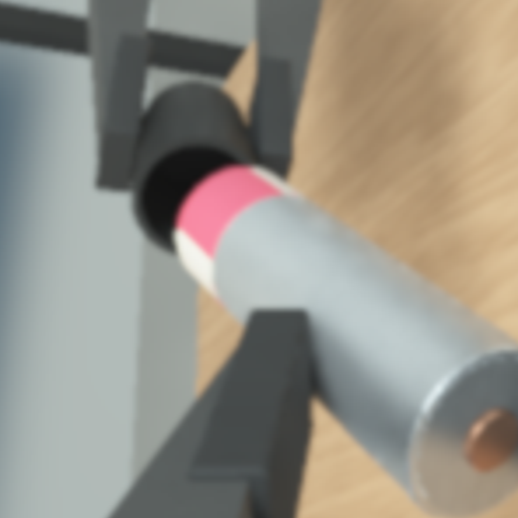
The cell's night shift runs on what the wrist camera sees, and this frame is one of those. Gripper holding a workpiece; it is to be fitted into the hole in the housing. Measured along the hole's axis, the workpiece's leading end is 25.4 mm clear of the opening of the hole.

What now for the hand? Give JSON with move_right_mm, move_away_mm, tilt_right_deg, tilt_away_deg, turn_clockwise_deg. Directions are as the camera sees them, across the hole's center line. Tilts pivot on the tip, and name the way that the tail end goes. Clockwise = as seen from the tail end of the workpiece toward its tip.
{"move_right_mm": -6.2, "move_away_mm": 2.9, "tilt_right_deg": -19, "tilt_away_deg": -3, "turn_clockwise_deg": 0}
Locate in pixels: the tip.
(236, 226)
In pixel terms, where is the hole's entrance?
(197, 198)
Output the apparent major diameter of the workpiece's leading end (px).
128 px
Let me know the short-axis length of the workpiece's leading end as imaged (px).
107 px
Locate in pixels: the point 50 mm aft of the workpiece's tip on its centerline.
(393, 357)
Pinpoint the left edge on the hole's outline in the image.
(140, 205)
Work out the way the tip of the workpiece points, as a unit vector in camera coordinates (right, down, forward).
[-0.54, -0.24, 0.81]
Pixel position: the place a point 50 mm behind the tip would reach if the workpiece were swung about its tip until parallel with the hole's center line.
(261, 374)
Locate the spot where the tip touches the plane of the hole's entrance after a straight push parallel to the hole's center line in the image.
(229, 179)
